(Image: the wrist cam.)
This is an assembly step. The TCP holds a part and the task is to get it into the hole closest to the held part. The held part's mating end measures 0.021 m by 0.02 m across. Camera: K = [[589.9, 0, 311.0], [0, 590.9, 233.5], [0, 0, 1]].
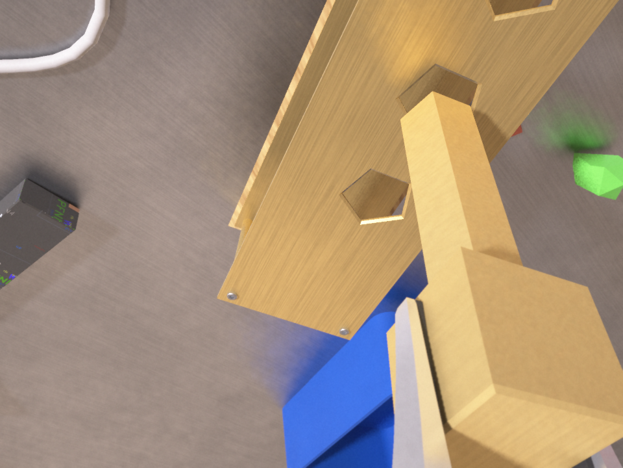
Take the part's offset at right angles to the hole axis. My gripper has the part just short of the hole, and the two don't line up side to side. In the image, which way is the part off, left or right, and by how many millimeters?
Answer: Left, 2 mm

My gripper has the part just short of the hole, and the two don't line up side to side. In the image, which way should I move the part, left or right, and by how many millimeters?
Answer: Right, 2 mm

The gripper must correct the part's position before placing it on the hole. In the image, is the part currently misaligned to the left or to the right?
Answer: To the left

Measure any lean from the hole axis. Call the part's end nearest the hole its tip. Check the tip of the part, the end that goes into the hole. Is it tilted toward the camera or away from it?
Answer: Toward the camera

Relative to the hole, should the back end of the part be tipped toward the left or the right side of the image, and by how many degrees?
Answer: Toward the left side, 3 degrees
